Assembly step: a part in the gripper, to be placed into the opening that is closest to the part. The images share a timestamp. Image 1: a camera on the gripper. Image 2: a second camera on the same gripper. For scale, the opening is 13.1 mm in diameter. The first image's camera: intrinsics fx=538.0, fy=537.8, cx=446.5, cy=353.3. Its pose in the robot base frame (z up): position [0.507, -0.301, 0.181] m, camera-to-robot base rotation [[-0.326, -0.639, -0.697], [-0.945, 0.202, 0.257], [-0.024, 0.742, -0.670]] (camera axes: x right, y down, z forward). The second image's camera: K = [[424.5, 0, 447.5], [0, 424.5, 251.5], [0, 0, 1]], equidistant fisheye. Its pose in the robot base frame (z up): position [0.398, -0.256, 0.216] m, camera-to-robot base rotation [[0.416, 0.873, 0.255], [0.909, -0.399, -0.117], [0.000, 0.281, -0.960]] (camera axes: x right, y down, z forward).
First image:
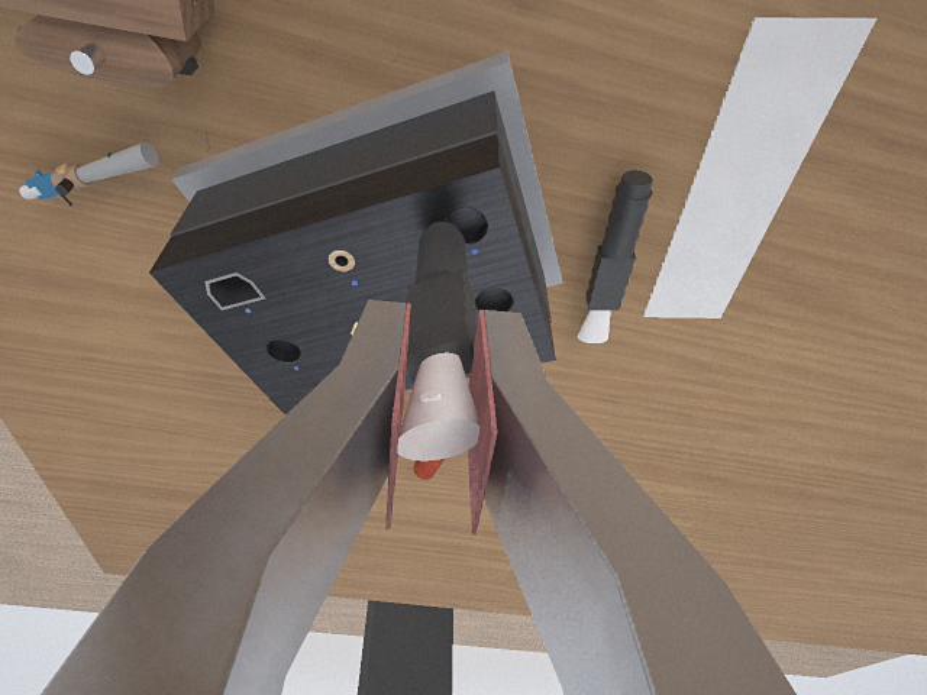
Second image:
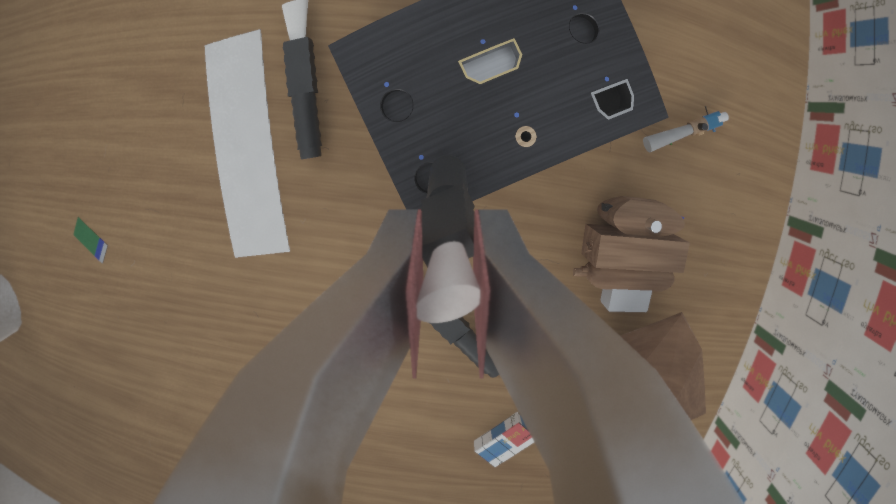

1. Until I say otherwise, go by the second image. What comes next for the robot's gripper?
Tilt the part's back end 13.9° up in the image, pivoting on its tip. Move the part 6.9 mm left and 4.4 mm down in the image. Then slide it straight in.
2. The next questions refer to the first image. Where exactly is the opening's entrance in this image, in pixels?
(465, 226)
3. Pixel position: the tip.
(442, 239)
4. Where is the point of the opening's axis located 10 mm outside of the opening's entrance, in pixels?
(465, 246)
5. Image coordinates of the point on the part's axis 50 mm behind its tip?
(440, 319)
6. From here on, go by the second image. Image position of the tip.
(447, 168)
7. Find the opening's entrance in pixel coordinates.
(431, 178)
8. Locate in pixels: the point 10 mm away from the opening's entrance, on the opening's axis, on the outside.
(430, 181)
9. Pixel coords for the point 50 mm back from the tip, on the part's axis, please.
(447, 221)
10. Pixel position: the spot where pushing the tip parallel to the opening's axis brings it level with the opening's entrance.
(447, 167)
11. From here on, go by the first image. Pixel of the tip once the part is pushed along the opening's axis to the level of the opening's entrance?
(442, 236)
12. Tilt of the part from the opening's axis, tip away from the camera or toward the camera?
away
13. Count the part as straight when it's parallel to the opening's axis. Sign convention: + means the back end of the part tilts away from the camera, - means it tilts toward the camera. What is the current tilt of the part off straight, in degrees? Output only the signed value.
-13.8
